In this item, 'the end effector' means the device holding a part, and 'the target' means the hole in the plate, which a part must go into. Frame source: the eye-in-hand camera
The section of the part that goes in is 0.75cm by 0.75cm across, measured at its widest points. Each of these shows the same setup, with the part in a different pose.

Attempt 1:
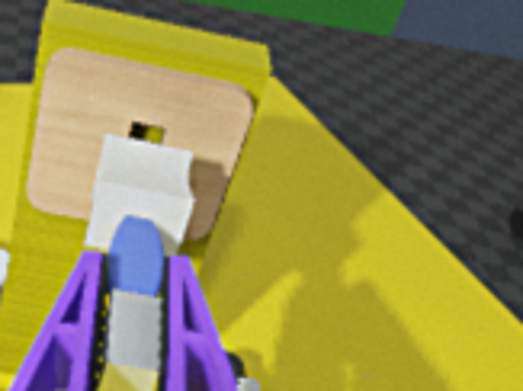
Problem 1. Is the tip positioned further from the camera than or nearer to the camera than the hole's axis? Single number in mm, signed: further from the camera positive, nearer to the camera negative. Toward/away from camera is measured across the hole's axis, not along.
-0.1
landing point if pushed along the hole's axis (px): [143, 139]
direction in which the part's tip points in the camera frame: [0.06, -0.66, 0.75]

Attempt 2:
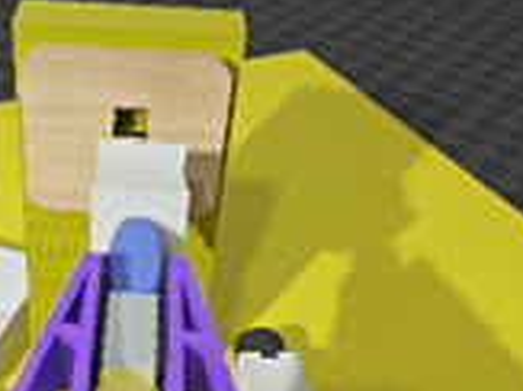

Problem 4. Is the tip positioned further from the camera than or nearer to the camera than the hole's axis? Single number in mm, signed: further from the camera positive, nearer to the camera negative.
2.5
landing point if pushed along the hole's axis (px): [143, 132]
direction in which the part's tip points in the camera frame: [0.06, -0.66, 0.75]
